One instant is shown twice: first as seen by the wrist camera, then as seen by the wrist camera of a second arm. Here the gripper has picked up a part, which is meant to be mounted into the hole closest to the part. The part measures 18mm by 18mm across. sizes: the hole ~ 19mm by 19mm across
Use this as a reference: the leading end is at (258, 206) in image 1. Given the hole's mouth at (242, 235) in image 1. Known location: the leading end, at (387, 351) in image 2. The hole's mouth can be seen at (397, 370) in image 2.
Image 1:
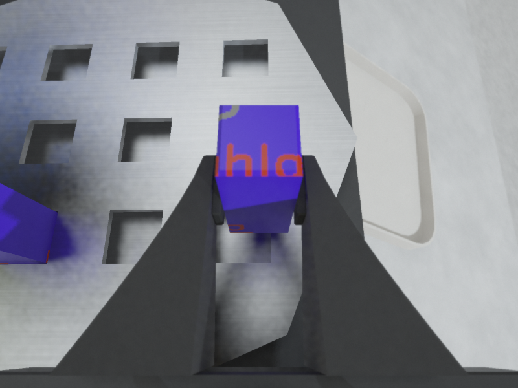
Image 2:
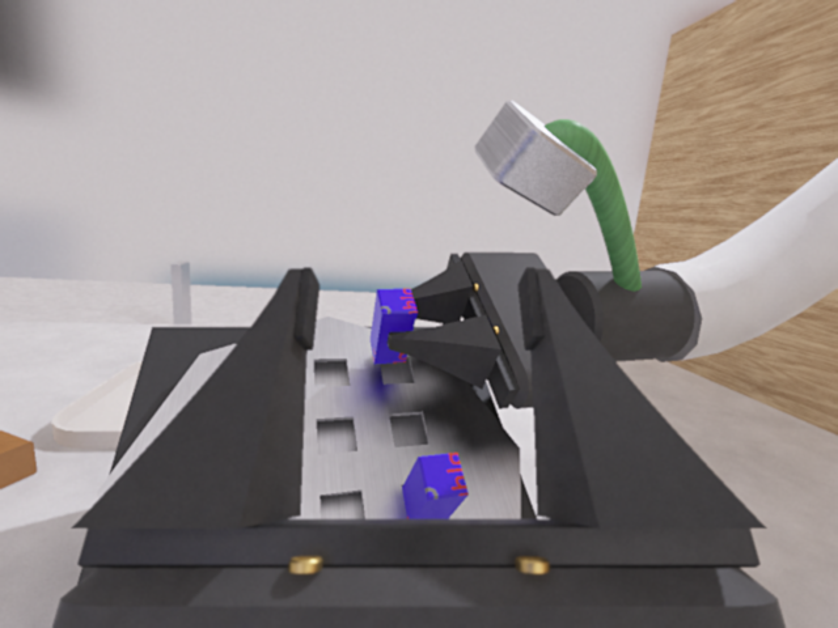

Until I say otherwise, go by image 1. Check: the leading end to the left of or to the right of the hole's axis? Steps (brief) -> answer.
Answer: Leading end at (258, 206), hole at (242, 235)
Gap along the axis ≈ 9.9 mm
Pushed straight in, it lands at (259, 215)
Its miss has a component of 20.8 px to the right
Scale that way ≈ 2.9 px/mm
Offset = 20.8 / 2.9 = 7.2 mm
Answer: right
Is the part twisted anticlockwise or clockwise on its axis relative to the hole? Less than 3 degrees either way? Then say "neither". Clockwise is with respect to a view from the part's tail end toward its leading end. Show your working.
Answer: Across its leading end, its midline runs from (233, 206) to (284, 206)
Matched to the hole, that would run from (233, 206) to (284, 206)
So it's rolled about 0°
Answer: neither
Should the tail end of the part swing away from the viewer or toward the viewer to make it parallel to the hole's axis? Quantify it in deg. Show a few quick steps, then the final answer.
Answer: Leading end at (258, 206)
30 mm back along its center line: (258, 161)
If it were straight, that would be at (254, 168)
The difference has a component of 5.3 px away from the viewer
At about 3.76 px/mm, that's 5.3 / 3.76 = 1.4 mm
Its tail end leans asin(1.4 / 30) = 3° that way, so its leading end points toward the viewer
Answer: 3 degrees toward
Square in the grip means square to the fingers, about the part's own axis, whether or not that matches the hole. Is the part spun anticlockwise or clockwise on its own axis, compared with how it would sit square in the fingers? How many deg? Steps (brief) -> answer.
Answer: Across its leading end, its midline runs from (233, 206) to (284, 206)
Square in the fingers, that would run from (233, 206) to (284, 206)
So it's rolled about 0°
Answer: 0 degrees
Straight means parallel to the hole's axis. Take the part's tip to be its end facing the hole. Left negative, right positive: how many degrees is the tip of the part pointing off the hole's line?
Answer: -3°
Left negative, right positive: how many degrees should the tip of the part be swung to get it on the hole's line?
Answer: 3°
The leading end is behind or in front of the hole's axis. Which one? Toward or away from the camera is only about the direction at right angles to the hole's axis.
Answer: behind
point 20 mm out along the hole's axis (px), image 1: (237, 218)
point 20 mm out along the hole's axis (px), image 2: (404, 348)
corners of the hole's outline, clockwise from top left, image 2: (378, 357), (409, 356), (415, 382), (383, 384)
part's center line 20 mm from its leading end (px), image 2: (391, 328)
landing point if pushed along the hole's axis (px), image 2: (384, 362)
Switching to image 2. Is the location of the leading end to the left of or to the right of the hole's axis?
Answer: left
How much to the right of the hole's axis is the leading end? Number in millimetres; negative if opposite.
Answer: -8.6
